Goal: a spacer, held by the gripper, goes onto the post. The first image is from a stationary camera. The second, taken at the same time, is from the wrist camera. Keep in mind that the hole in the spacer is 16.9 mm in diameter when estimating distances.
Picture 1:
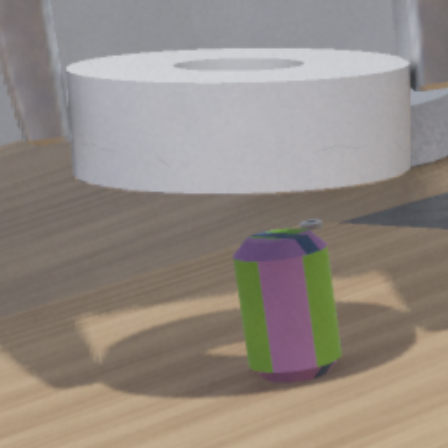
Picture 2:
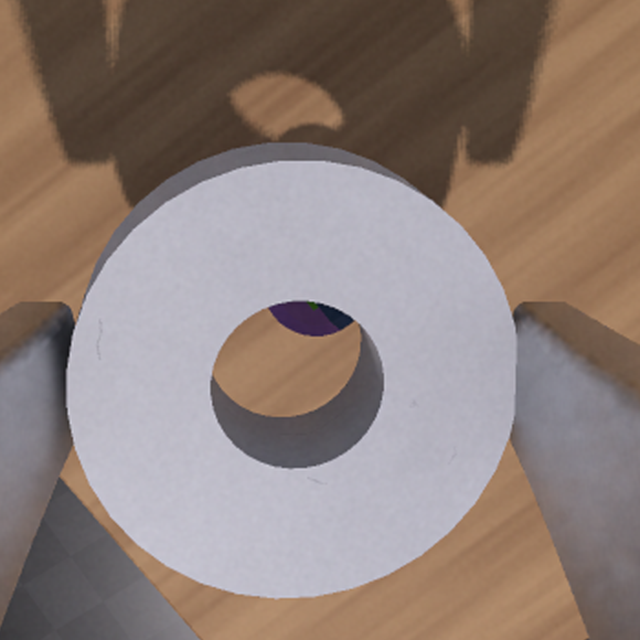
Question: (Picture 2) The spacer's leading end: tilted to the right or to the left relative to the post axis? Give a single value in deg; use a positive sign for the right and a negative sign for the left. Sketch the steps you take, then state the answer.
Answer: Leading end at (284, 342)
10 mm back along its center line: (294, 373)
If it were straight, that would be at (283, 374)
The difference has a component of 10.8 px to the right
At about 10.03 px/mm, that's 10.8 / 10.03 = 1.1 mm
Its rear end leans asin(1.1 / 10) = 6° that way, so its leading end points to the left
So: -6
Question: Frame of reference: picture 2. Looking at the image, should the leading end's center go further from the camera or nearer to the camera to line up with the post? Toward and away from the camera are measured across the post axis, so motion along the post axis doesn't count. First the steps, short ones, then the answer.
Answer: Picture 2: leading end at (284, 342), post at (316, 288)
Picture 1: leading end at (242, 169), post at (278, 235)
Let g be the gap along the axis, d the offset away from picture 2's camera, and s the offset to the right in picture 2
s ≈ -3.8 mm
In picture 2 it looks 5.5 mm out along the axis: 0.27 g + 0.96 d + 0.05 s = 5.5
In picture 1 it looks 9.0 mm out along the axis: 0.98 g - 0.18 d + 0.02 s = 9.0
Solving: g = 9.8 mm, d = 3.2 mm
So: nearer
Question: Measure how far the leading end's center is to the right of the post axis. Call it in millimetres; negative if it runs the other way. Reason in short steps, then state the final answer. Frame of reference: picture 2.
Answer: Leading end at (284, 342), post at (316, 288)
Gap along the axis ≈ 9.8 mm
Pushed straight on, it lands at (284, 316)
Its miss has a component of 32.4 px to the left
Scale that way ≈ 8.52 px/mm
Offset = 32.4 / 8.52 = 3.8 mm
So: -3.8
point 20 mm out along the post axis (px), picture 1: (257, 84)
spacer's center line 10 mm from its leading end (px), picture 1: (239, 91)
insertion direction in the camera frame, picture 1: [0.12, 0.92, 0.36]
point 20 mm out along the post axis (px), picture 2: (320, 342)
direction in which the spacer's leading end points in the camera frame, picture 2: [-0.11, -0.14, 0.98]
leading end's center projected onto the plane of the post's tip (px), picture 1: (253, 244)
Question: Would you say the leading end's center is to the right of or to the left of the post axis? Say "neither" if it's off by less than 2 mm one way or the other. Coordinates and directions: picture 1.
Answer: left
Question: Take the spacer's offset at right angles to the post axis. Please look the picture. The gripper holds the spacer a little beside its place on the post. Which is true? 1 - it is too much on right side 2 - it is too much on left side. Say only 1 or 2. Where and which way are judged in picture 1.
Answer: 2
